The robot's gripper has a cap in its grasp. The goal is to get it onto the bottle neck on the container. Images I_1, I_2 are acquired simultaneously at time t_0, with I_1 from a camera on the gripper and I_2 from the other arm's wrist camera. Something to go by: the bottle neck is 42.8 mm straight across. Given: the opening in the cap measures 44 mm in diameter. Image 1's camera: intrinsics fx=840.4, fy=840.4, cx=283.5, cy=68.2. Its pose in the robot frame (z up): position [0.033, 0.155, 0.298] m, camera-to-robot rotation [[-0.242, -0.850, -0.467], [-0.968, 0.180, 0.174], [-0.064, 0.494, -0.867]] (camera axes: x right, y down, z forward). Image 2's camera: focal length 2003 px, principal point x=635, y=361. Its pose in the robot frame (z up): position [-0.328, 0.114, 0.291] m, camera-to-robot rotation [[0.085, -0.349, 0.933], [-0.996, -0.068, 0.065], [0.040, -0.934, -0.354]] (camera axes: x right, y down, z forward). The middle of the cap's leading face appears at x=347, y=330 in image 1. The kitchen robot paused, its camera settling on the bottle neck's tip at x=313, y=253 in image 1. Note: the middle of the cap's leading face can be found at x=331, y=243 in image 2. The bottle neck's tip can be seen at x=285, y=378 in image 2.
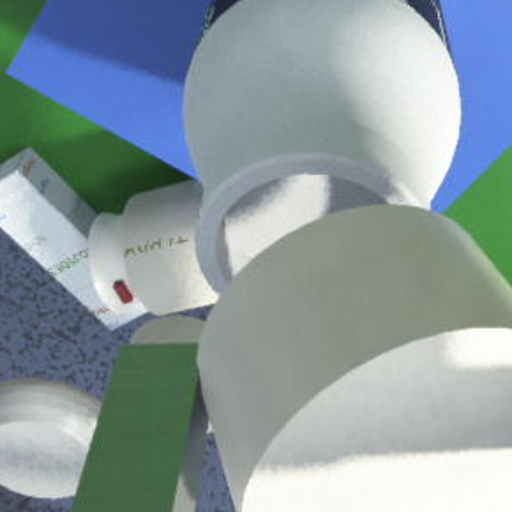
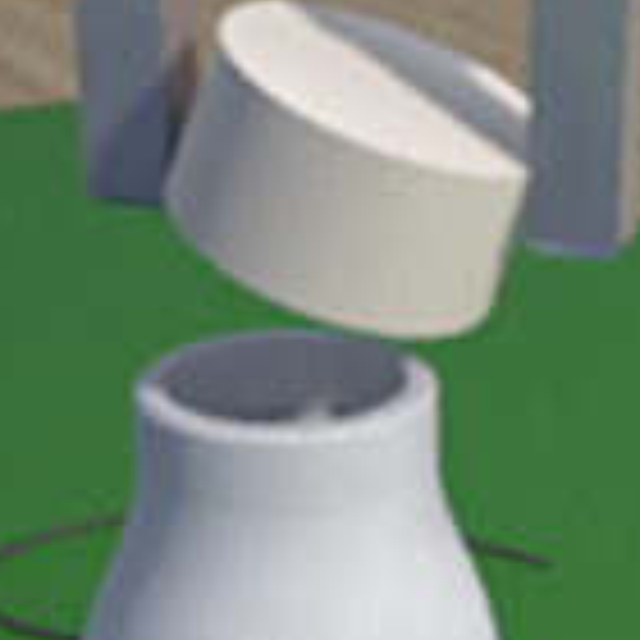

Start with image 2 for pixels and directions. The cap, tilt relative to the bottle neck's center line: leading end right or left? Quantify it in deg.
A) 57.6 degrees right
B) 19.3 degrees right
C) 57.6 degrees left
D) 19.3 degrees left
D
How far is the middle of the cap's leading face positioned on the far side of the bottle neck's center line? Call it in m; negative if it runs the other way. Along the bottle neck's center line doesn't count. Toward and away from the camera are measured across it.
0.0000
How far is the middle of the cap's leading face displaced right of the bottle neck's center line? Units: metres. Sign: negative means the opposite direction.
0.0068
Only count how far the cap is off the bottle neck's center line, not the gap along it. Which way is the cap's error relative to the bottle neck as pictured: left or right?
Right
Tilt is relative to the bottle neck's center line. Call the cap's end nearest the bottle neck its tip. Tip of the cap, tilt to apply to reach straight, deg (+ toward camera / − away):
9.2°
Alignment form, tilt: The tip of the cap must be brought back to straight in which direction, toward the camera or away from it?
The tip must be brought back 9.2° toward the camera.
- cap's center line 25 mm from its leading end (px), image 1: x=418, y=468
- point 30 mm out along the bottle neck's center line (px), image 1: x=306, y=394
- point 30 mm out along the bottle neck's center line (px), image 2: x=281, y=176
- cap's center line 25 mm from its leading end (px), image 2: x=392, y=86
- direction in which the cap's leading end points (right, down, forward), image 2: [-0.39, 0.82, 0.42]
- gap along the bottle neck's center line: 0.0203 m
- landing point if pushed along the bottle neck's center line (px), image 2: x=333, y=377
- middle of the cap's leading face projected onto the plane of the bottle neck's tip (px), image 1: x=347, y=241
